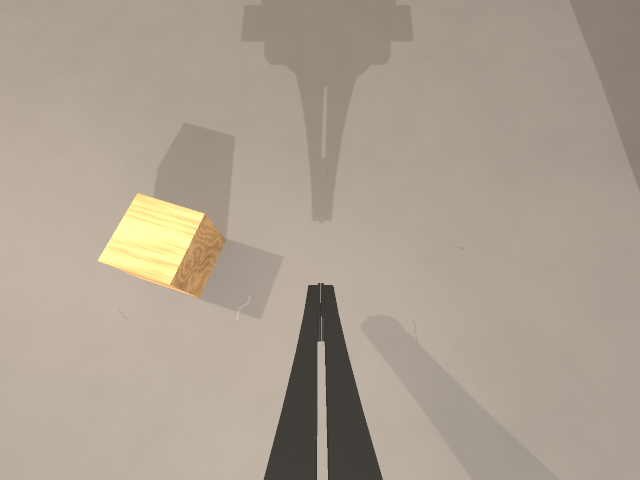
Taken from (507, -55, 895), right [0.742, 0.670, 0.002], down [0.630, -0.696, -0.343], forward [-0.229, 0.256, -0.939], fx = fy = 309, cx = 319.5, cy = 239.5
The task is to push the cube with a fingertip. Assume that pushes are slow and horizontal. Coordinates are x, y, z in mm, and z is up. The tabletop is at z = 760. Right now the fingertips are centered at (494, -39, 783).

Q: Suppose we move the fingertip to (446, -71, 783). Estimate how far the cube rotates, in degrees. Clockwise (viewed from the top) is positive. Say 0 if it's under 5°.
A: 19

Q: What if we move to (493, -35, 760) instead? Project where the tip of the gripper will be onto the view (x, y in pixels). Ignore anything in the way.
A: (325, 292)

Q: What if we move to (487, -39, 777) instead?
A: (307, 284)

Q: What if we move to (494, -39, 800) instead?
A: (321, 282)

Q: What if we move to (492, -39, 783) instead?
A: (316, 289)

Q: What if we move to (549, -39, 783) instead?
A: (447, 407)
